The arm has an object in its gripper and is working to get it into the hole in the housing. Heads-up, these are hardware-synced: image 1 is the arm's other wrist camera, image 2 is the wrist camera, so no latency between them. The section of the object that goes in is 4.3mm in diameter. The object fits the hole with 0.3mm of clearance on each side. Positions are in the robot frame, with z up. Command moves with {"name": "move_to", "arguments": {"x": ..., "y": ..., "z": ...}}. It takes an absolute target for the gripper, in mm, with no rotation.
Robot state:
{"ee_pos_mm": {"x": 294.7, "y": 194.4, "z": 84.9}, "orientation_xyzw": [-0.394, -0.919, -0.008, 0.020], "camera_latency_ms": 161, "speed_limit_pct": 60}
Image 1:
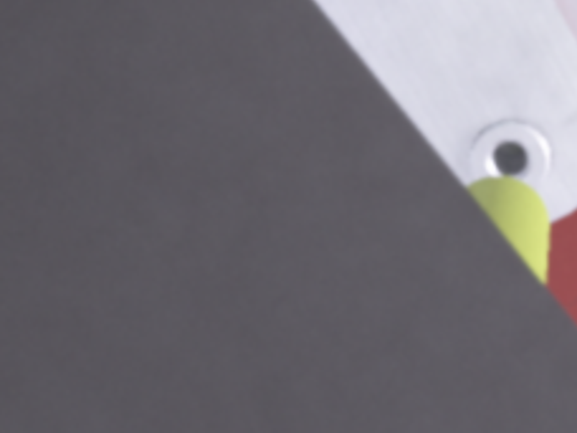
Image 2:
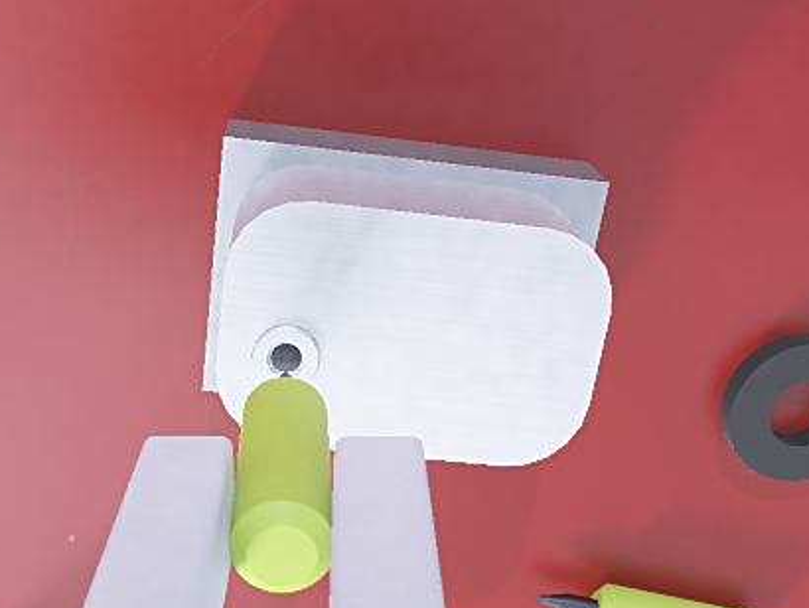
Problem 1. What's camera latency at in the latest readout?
161 ms
